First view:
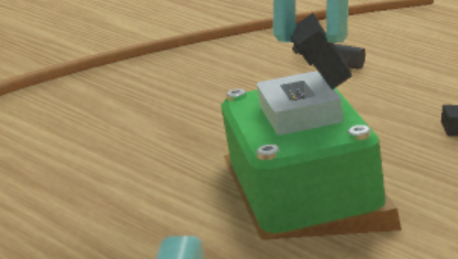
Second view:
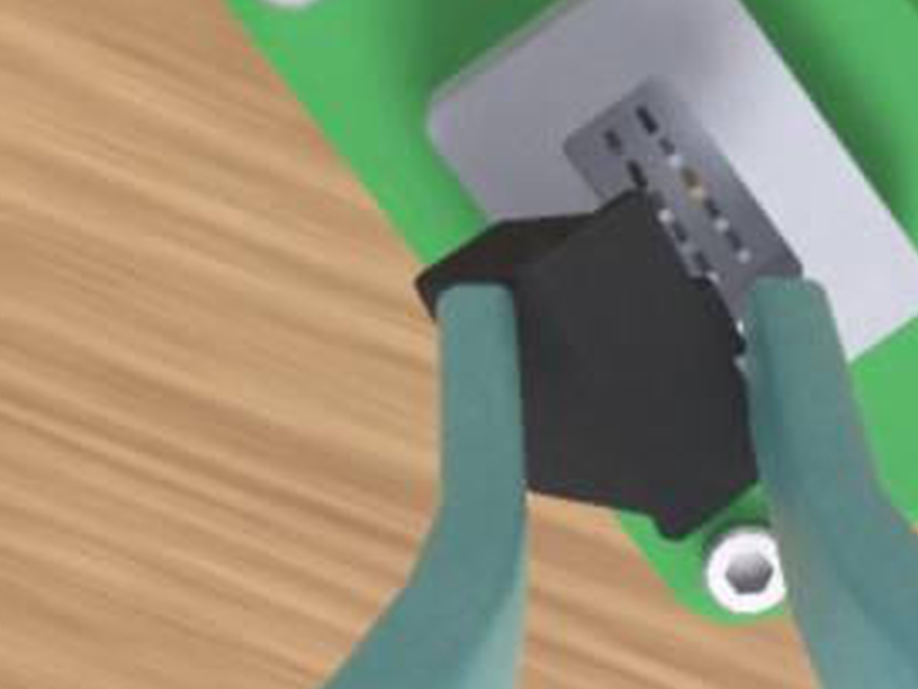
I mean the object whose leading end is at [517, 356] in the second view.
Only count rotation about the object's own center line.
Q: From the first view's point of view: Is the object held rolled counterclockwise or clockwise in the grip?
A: counterclockwise
